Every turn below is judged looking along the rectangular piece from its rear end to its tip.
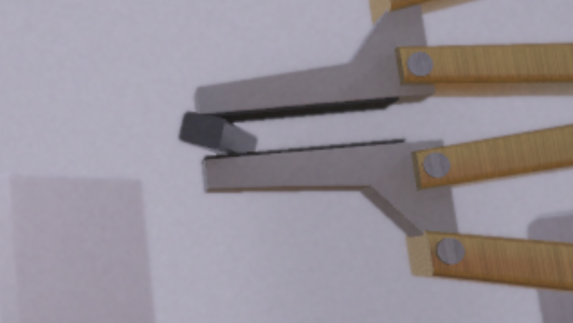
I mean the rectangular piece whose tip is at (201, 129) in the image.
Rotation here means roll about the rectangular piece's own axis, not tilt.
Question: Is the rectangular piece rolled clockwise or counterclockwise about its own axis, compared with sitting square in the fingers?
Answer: Counterclockwise
